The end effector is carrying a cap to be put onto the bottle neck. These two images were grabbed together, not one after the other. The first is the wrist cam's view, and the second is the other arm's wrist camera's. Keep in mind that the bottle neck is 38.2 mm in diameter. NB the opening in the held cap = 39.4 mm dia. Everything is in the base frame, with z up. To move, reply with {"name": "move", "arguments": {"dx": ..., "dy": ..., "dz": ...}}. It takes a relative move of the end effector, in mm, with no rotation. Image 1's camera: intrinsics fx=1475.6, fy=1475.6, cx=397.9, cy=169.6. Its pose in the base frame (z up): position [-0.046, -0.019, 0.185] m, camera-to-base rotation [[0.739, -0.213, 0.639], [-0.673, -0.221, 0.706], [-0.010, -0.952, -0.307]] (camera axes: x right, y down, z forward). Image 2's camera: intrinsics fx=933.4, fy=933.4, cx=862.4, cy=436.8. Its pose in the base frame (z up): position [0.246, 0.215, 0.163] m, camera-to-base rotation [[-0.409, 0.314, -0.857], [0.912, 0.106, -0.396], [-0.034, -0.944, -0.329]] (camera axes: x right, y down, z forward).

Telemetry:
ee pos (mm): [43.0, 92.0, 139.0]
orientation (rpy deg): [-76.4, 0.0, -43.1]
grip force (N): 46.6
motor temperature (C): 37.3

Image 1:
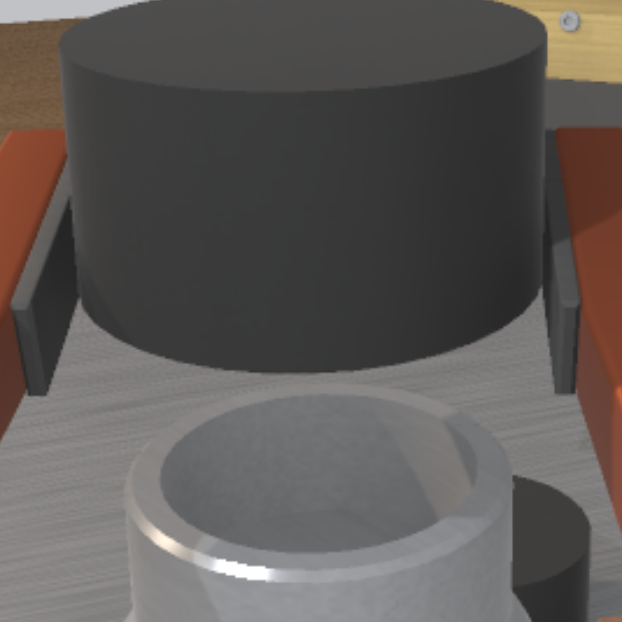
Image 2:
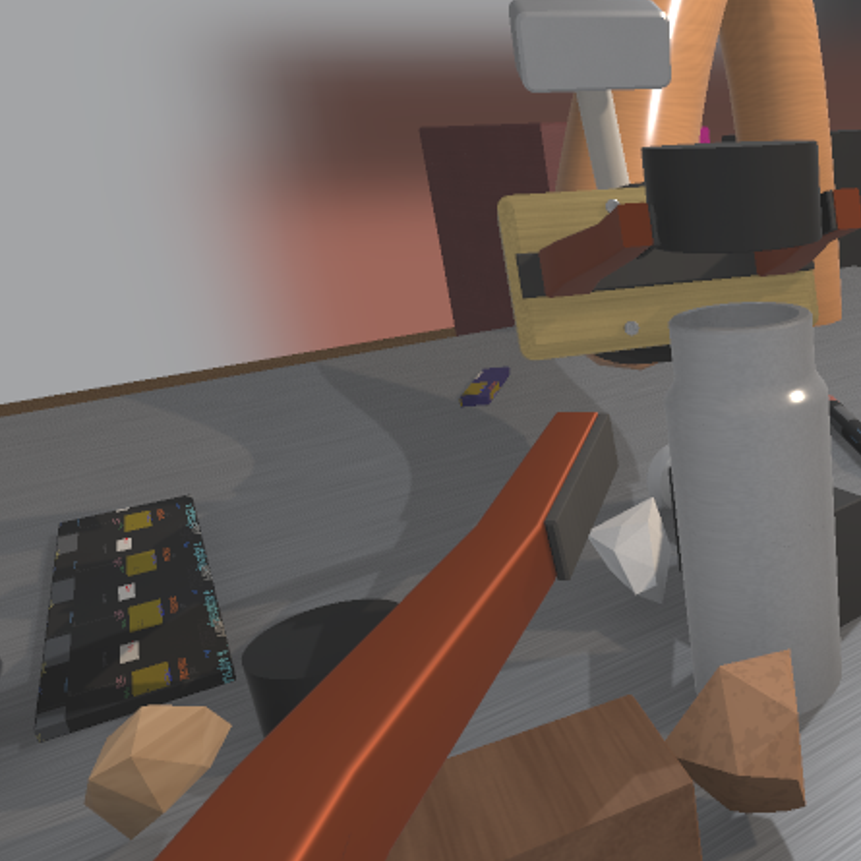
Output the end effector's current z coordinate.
139.0 mm
